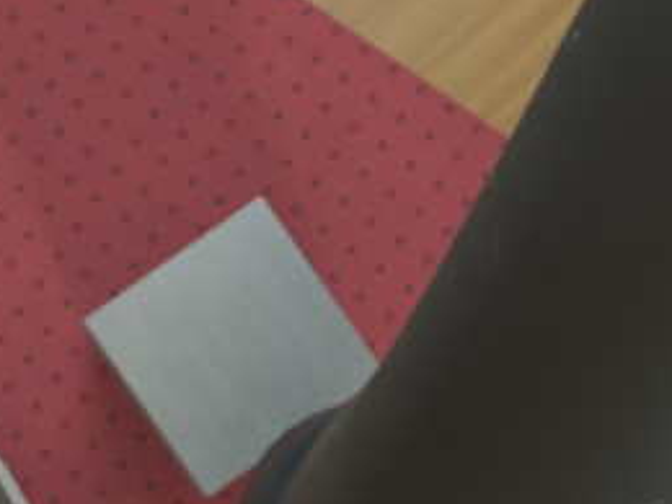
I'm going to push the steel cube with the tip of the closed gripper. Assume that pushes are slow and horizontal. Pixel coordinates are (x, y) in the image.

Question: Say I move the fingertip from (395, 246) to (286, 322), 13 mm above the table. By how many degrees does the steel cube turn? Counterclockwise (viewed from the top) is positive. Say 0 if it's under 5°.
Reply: 0
